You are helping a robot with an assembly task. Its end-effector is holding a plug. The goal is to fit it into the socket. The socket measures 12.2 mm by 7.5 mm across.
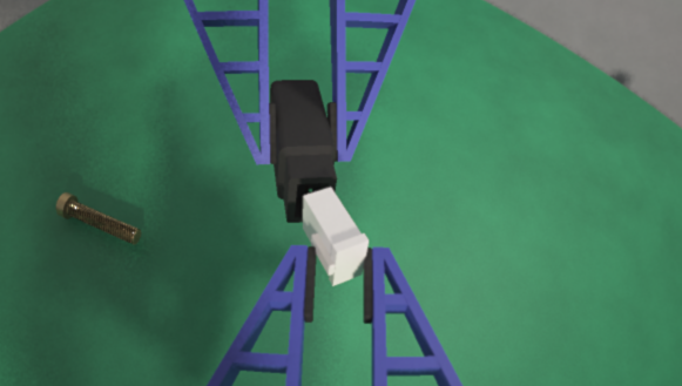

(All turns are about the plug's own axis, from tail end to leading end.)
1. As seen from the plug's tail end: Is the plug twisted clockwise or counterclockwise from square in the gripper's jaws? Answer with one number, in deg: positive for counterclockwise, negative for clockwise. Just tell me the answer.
-4
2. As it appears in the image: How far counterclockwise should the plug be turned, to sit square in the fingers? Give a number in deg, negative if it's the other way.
4
